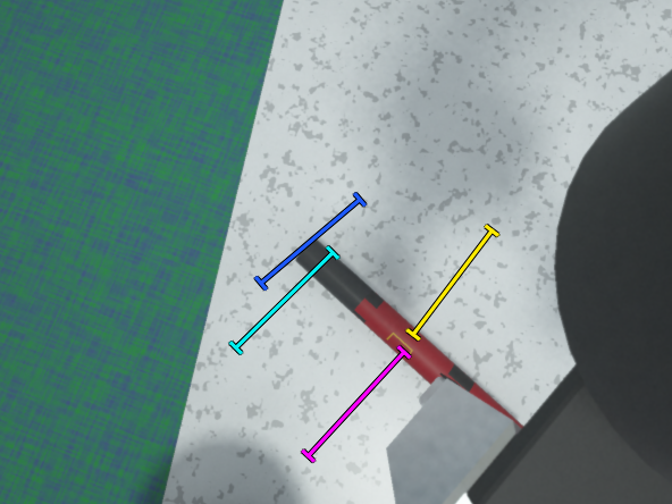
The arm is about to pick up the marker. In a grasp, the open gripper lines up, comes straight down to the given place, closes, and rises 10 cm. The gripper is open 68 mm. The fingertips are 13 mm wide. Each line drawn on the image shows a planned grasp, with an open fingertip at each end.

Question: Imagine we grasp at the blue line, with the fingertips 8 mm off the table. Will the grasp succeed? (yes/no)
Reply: yes
